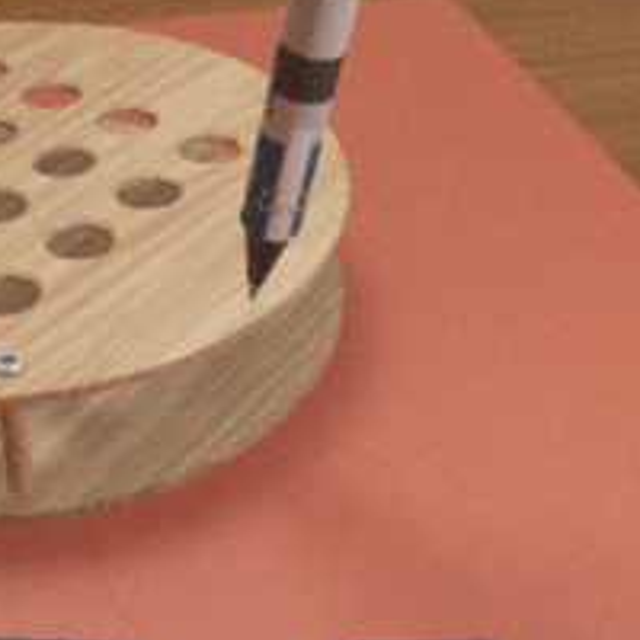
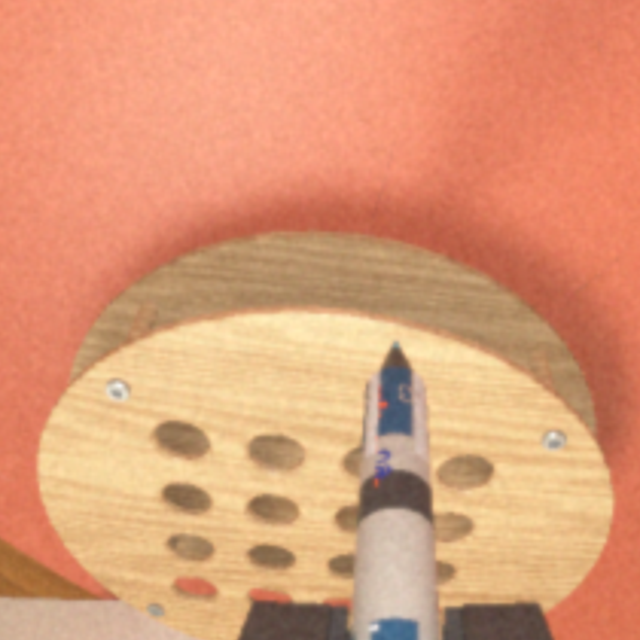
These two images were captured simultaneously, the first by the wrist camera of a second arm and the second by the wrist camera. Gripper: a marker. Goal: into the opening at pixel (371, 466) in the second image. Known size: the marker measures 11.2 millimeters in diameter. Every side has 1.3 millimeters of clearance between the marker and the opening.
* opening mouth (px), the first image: (79, 238)
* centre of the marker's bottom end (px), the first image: (251, 298)
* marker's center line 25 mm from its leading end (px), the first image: (277, 190)
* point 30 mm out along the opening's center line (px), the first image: (72, 103)
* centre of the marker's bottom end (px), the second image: (396, 342)
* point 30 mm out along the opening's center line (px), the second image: (368, 573)
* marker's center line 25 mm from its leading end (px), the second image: (395, 414)
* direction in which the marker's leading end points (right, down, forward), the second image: [-0.03, -0.46, 0.89]
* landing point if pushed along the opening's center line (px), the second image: (396, 338)
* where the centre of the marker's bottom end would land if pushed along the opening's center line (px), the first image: (251, 304)

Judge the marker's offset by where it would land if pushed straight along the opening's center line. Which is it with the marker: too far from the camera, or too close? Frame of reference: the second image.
Too close to the camera, 40.3 mm.

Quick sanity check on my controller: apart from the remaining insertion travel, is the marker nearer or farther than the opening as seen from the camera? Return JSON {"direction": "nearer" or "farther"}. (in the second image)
{"direction": "nearer"}

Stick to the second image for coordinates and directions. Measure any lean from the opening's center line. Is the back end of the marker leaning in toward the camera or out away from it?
toward

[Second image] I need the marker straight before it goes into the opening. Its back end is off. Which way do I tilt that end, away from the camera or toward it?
Away from the camera.
